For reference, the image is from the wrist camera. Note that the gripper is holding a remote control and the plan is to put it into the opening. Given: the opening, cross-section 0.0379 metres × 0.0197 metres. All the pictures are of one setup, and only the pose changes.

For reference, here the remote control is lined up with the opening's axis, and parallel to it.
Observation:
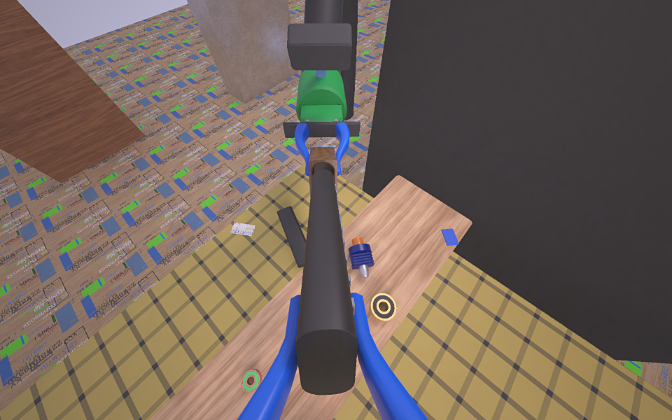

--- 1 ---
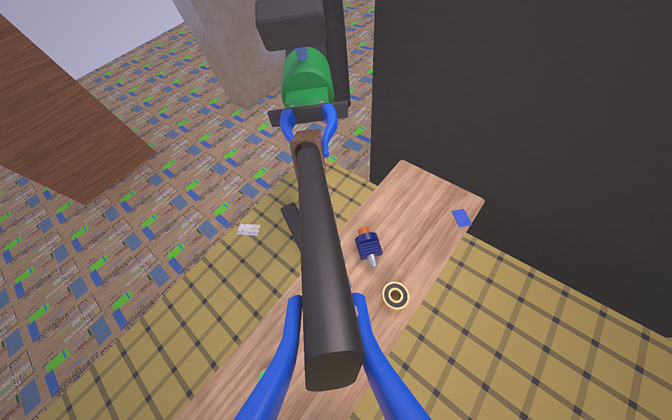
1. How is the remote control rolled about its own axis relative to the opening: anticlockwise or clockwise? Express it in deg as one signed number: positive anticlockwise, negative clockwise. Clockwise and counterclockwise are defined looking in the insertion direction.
-9
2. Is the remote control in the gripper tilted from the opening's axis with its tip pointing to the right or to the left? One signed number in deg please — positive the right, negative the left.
-8
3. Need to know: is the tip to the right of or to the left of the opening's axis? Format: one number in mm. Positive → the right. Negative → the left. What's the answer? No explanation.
1
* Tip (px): [309, 169]
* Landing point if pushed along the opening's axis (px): [310, 163]

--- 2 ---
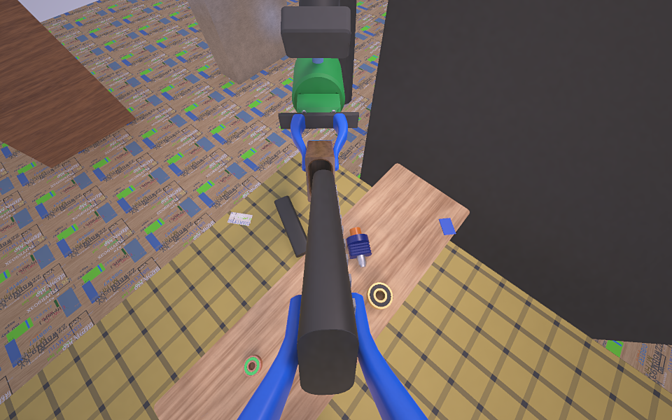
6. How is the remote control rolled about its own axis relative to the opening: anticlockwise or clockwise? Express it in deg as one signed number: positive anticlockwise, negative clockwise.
-2
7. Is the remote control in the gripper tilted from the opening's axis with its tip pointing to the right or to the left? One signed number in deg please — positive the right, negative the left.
1
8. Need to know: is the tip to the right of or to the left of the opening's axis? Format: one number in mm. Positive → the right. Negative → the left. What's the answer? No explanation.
2
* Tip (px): [323, 190]
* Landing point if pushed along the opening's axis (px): [323, 184]
